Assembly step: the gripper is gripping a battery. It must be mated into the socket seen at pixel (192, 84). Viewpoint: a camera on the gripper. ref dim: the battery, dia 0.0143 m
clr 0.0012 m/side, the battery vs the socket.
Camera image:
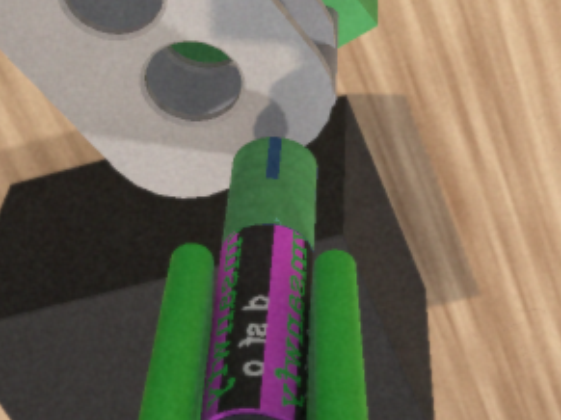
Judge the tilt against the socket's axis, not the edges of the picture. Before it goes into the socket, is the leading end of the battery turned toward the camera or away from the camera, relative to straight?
toward
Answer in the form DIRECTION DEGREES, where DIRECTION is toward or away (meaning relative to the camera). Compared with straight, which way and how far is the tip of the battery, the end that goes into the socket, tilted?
toward 6.5
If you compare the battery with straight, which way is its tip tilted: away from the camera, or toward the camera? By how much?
Toward the camera, 6.5 degrees
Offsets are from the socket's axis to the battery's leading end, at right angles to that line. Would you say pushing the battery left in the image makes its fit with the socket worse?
No
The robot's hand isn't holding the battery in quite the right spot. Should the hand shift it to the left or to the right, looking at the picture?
It should shift it to the left.
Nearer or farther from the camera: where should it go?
nearer
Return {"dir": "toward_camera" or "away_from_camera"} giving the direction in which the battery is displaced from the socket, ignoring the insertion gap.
{"dir": "away_from_camera"}
